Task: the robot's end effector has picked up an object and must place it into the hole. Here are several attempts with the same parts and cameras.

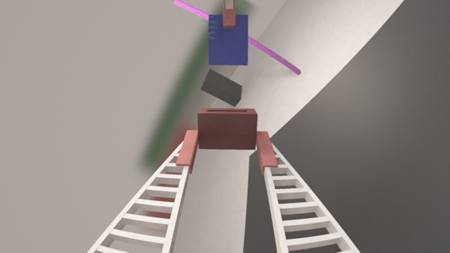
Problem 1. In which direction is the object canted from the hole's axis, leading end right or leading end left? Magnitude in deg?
0 degrees
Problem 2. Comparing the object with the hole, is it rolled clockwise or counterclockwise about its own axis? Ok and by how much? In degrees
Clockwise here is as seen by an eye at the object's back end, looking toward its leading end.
0 degrees
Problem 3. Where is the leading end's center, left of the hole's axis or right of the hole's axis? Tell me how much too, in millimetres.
0.0 mm
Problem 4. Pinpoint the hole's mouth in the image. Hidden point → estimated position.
(227, 110)
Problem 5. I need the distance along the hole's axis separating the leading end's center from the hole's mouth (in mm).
29.0 mm

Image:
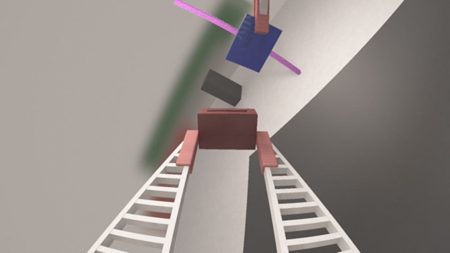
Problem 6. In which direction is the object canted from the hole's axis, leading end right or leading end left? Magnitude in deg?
Left, 23 degrees
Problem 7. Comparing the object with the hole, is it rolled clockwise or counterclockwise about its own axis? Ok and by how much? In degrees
Counterclockwise, 6 degrees
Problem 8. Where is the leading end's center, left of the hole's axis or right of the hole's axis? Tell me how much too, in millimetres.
Right, 9.0 mm
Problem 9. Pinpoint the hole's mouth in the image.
(227, 110)
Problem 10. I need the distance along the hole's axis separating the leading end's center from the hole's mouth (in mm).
28.8 mm

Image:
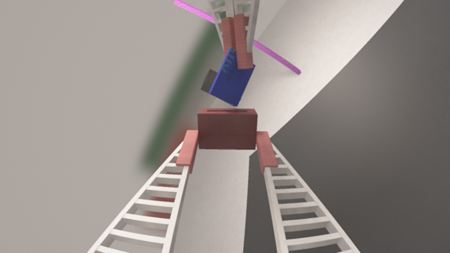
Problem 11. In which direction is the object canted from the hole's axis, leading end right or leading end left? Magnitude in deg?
Left, 24 degrees
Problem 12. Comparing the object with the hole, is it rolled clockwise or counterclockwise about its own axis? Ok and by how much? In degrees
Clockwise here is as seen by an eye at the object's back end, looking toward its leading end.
Counterclockwise, 36 degrees
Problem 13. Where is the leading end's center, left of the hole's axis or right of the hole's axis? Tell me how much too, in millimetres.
Left, 2.7 mm
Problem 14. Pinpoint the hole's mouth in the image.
(227, 110)
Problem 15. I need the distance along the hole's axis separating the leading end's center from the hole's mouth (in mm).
6.2 mm

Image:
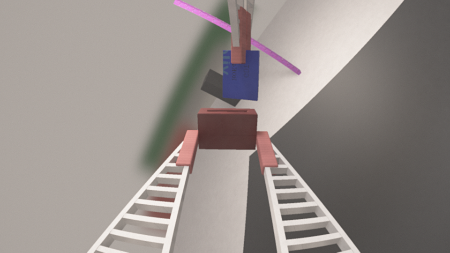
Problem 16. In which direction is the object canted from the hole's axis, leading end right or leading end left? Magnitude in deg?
0 degrees
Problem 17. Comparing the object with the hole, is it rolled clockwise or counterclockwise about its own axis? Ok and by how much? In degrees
Clockwise, 23 degrees
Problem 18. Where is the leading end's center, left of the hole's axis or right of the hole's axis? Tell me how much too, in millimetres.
Right, 7.9 mm
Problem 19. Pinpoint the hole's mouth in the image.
(227, 110)
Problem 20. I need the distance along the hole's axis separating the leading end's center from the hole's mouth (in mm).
6.8 mm

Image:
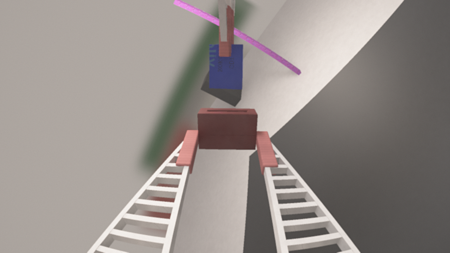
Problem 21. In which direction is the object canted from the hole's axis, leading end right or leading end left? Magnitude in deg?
0 degrees
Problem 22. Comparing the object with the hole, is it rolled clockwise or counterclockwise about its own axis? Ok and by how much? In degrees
Clockwise, 11 degrees
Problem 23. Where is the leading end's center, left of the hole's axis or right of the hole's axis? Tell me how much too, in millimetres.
Left, 1.5 mm
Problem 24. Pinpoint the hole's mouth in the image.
(227, 110)
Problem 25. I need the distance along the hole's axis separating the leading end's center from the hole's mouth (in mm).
11.7 mm

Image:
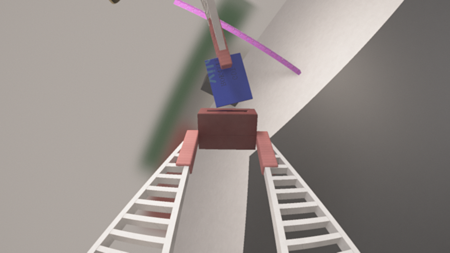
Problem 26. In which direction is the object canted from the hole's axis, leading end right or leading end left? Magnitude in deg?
Right, 15 degrees
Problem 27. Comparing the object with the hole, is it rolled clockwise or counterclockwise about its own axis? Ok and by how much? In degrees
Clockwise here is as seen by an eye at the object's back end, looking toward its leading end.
Counterclockwise, 4 degrees
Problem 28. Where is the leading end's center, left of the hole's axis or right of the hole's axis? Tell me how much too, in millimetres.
Right, 4.5 mm
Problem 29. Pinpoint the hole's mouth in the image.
(227, 110)
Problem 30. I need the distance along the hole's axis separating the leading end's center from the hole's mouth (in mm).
4.9 mm

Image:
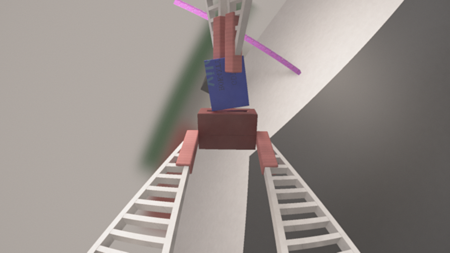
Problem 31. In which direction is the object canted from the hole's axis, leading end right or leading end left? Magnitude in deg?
Right, 8 degrees
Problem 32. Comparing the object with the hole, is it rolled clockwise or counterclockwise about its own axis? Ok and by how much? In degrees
Counterclockwise, 5 degrees
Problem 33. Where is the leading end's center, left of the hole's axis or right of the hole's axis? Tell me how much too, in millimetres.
Right, 1.9 mm
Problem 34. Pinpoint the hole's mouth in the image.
(227, 110)
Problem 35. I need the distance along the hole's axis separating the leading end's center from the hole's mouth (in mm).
1.9 mm

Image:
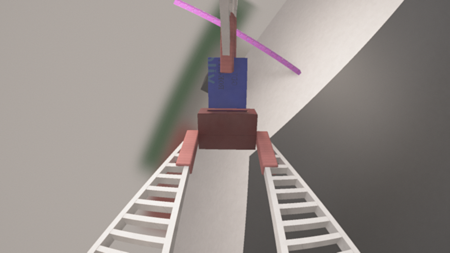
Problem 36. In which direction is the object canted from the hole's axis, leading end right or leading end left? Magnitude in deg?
0 degrees
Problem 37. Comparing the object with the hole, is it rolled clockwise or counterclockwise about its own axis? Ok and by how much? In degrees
0 degrees
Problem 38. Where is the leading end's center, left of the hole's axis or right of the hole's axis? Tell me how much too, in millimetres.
Left, 0.2 mm
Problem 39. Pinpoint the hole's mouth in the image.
(227, 110)
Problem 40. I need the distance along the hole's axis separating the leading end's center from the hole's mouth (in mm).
1.8 mm
